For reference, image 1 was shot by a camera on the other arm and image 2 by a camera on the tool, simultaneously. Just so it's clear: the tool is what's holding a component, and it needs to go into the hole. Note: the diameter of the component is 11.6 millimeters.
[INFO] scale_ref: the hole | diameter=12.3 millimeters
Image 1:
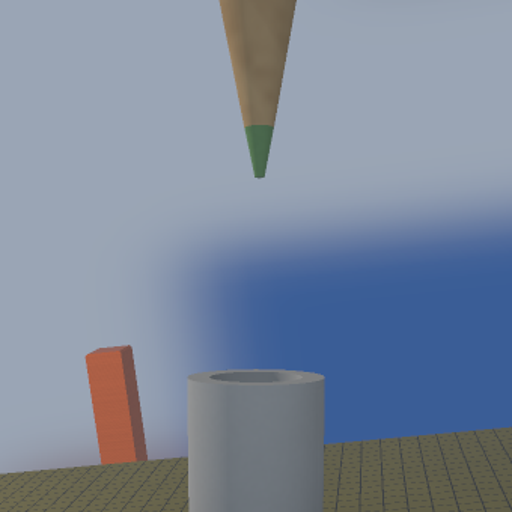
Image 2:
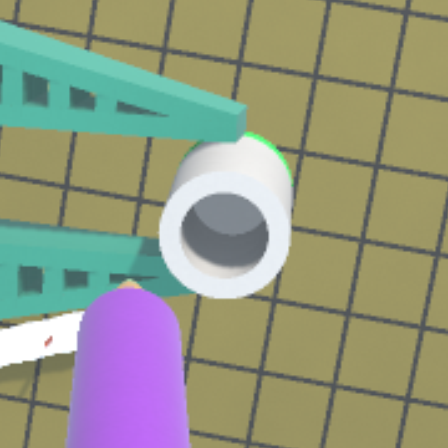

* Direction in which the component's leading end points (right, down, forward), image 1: [0.01, 1.00, 0.09]
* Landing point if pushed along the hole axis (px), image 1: (259, 387)
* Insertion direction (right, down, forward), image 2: [0.07, -0.31, 0.95]
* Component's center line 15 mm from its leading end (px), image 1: (258, 46)
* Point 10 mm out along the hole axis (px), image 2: (220, 254)
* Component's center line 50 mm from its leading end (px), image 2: (128, 421)
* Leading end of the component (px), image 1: (259, 177)
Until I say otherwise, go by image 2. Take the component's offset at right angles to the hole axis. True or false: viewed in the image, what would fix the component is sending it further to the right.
True
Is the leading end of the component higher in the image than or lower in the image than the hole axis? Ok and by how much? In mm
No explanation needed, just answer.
0 mm
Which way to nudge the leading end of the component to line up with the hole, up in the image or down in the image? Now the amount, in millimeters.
0 mm
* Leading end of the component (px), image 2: (129, 282)
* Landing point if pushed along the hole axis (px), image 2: (147, 233)
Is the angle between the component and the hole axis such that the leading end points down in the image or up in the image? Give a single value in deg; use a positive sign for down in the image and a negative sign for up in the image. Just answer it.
0
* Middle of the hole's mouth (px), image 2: (224, 235)
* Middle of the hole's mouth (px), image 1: (256, 376)
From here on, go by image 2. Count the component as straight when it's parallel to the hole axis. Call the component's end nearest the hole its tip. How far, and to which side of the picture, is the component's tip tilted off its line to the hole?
6° to the left
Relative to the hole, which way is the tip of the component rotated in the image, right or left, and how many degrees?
Left, 6 degrees
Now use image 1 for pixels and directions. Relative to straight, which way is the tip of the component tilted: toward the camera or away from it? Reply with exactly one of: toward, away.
toward
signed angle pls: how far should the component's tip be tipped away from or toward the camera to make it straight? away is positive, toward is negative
+6°
